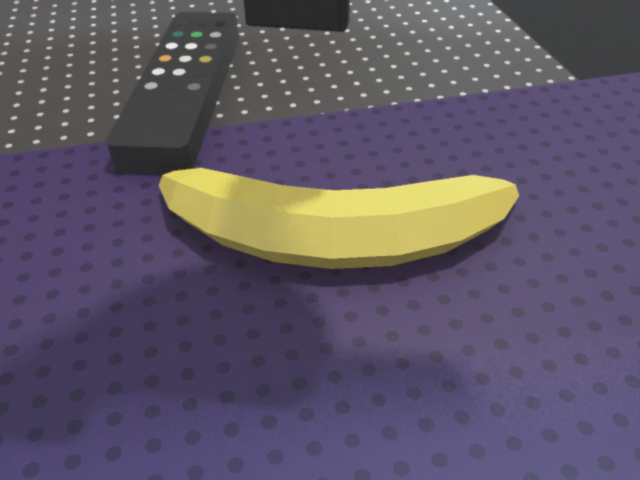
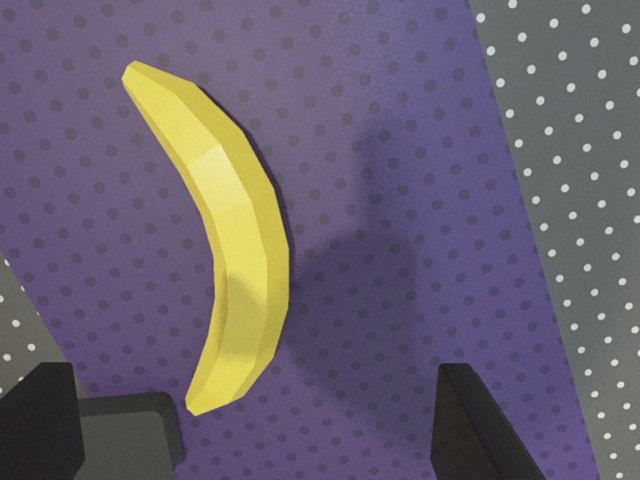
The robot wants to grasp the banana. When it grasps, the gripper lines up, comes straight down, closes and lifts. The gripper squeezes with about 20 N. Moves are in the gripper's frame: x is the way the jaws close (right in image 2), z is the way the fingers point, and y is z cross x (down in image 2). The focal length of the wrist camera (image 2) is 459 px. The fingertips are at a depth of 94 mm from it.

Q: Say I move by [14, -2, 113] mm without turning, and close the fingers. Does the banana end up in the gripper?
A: No
